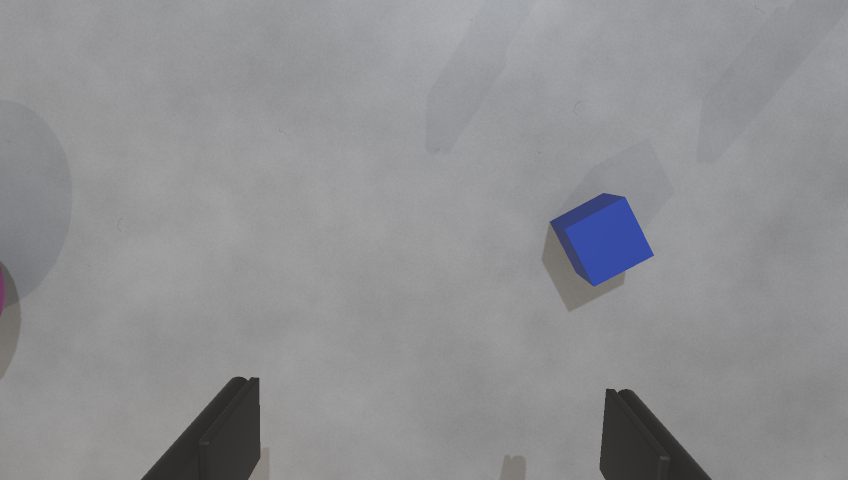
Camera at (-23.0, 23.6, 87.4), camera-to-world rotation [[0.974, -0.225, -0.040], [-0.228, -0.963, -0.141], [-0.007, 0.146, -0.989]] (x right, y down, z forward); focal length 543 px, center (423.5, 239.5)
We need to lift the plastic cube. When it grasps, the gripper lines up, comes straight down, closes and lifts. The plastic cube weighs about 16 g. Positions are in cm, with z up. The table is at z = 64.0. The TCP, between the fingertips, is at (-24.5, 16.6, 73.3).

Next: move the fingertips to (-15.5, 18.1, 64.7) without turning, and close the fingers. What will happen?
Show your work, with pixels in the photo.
Open fingertips: (517, 242) and (740, 249)
Their height above the table: 0.7 cm
Way in: clear.
The fingers overlap it by 1.9 cm from their tips.
Width at the pads: 3.3 cm
Once gripped, the pads press on it head-on.
Weight: about 16 g
Center of mass: (599, 237), 0.3 cm horizontally from the middle of where it's gripped
The pads can hold that.
Answer: It's held firmly, and lifts cleanly.

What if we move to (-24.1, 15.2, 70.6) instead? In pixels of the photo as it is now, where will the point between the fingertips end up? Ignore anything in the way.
(452, 417)
